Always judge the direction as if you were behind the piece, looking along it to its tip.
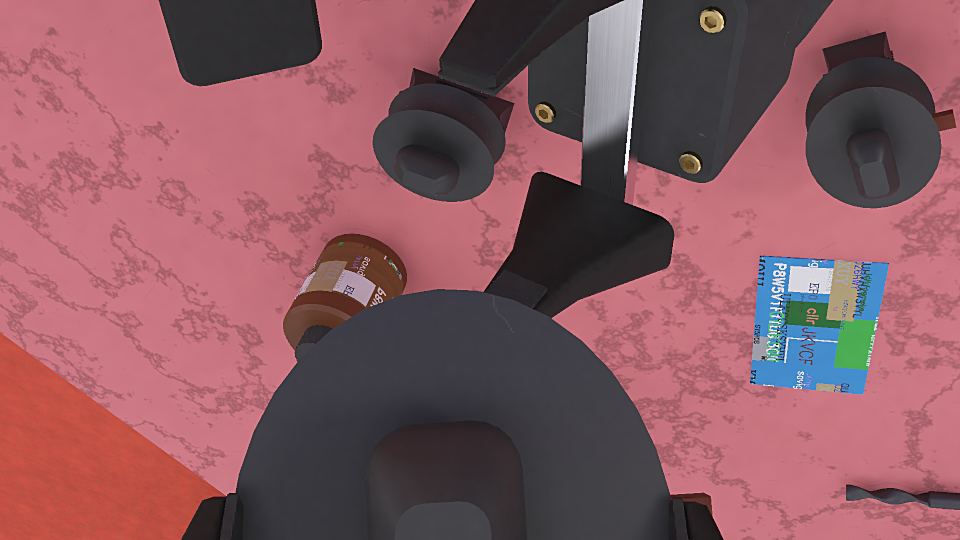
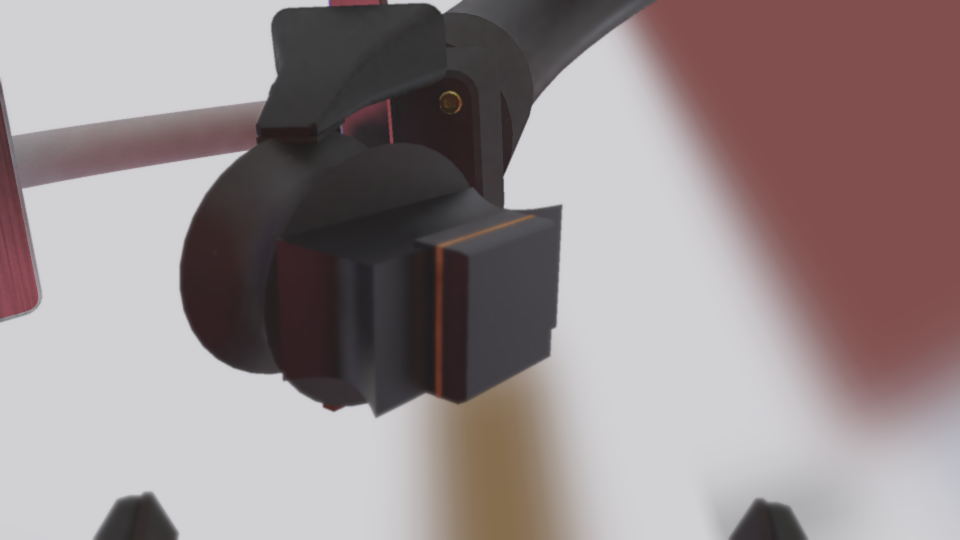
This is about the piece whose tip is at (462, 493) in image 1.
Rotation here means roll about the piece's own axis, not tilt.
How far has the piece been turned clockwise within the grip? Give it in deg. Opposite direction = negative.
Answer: -4

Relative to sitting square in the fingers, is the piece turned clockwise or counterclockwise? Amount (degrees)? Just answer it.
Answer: Counterclockwise, 4°

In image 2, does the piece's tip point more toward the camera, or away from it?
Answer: Toward

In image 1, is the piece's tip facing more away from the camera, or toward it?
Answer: Away
